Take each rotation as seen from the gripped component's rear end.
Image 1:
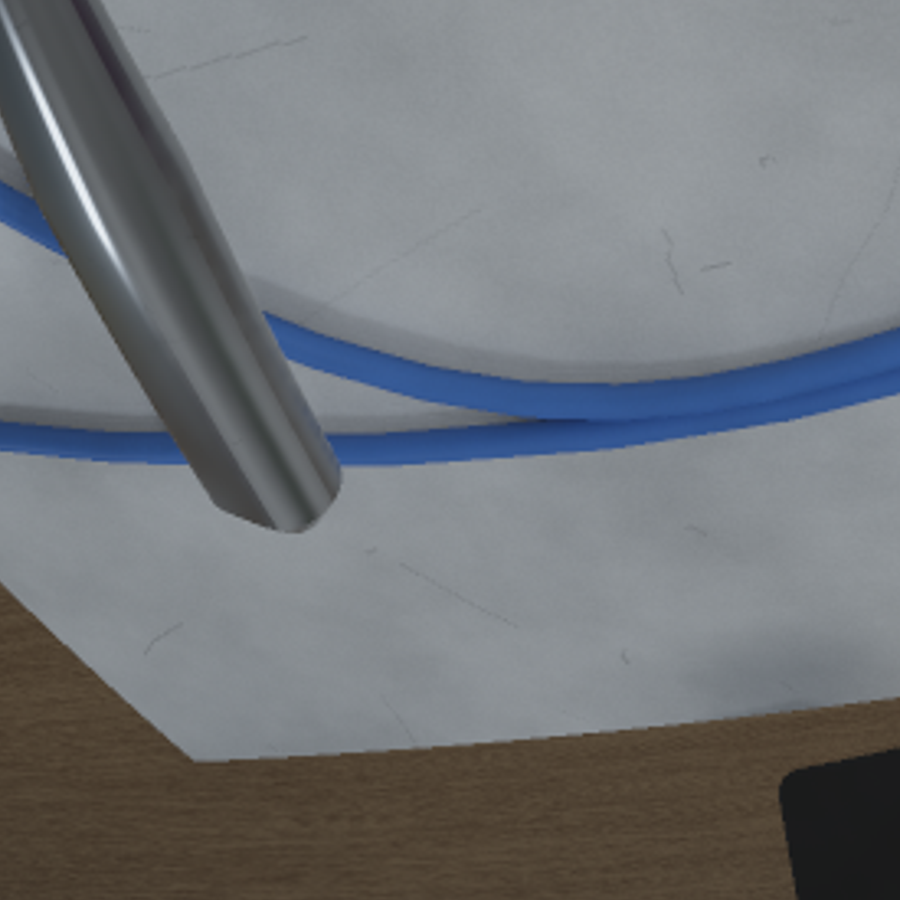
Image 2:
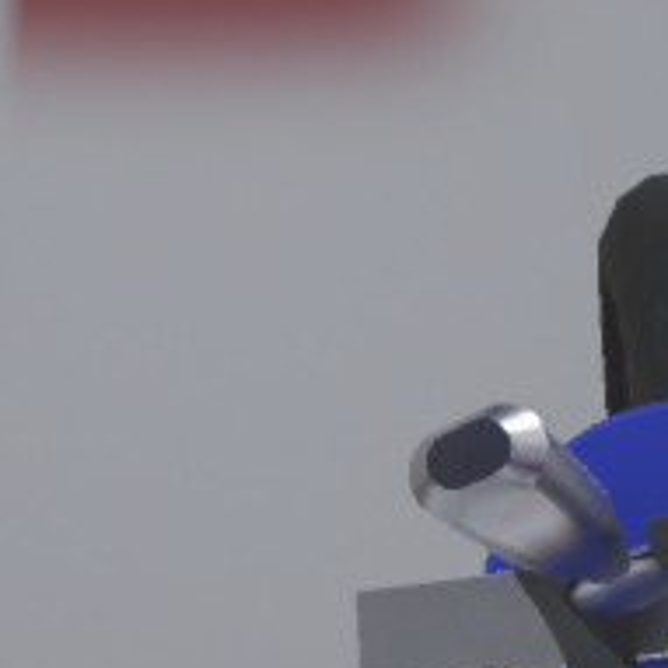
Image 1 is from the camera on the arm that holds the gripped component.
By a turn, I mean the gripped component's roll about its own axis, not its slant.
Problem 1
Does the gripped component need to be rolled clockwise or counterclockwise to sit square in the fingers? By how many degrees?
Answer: counterclockwise, 17°
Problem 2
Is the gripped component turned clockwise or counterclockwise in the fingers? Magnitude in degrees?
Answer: clockwise, 17°
